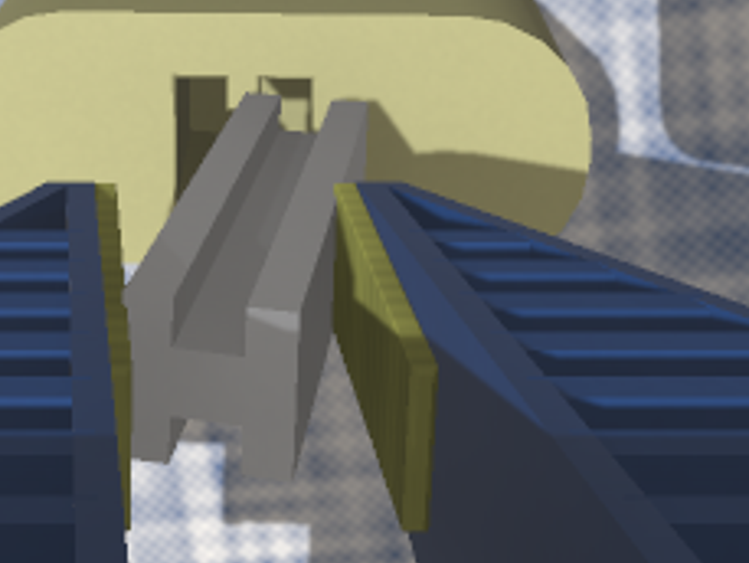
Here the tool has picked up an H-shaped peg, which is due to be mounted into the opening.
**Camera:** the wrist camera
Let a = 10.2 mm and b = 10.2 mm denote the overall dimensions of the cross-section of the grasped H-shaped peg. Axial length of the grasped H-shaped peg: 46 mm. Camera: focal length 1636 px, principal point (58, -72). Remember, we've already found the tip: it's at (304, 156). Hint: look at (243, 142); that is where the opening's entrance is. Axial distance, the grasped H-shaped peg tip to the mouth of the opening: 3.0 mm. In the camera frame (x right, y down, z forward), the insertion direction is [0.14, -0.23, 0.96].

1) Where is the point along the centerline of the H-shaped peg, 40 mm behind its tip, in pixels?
(223, 348)

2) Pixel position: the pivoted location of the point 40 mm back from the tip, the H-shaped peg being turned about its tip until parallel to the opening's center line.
(305, 396)

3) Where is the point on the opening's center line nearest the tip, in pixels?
(242, 155)

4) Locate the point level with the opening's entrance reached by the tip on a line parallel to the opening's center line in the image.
(304, 143)

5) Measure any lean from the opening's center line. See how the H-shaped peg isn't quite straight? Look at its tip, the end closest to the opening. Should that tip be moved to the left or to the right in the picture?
Left

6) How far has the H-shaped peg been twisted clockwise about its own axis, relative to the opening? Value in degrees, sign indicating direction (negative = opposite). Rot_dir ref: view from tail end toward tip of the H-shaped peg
2

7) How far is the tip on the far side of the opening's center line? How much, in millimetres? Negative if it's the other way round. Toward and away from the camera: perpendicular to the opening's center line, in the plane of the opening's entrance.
-0.3

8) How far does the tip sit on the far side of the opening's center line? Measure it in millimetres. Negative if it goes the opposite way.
-0.3

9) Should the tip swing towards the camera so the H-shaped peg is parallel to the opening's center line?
yes

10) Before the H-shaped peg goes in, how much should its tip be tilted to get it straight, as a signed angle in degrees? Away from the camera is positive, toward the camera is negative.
-4°

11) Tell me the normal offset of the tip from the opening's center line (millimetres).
5.1 mm
